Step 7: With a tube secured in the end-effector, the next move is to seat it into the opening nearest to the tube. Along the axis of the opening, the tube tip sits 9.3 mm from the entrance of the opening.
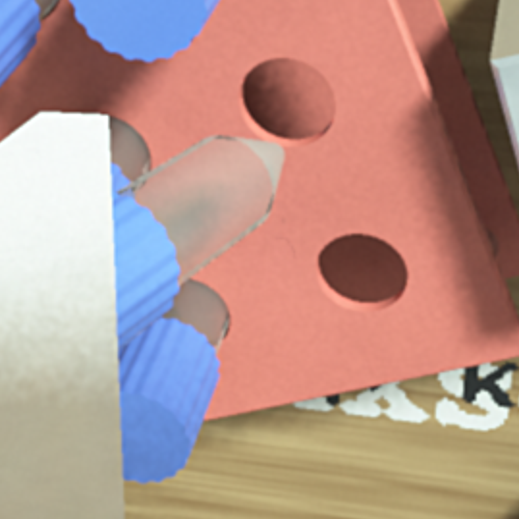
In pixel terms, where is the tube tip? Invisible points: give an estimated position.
[274, 153]
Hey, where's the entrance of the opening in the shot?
[286, 103]
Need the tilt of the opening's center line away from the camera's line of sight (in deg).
29
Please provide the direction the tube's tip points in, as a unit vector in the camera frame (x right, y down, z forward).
[0.50, -0.36, 0.79]
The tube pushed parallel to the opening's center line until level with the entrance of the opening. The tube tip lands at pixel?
[292, 111]
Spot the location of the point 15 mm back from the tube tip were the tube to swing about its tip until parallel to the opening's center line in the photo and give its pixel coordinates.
[240, 234]
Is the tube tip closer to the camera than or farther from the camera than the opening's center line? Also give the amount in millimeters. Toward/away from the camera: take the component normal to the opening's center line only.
0.6 mm farther
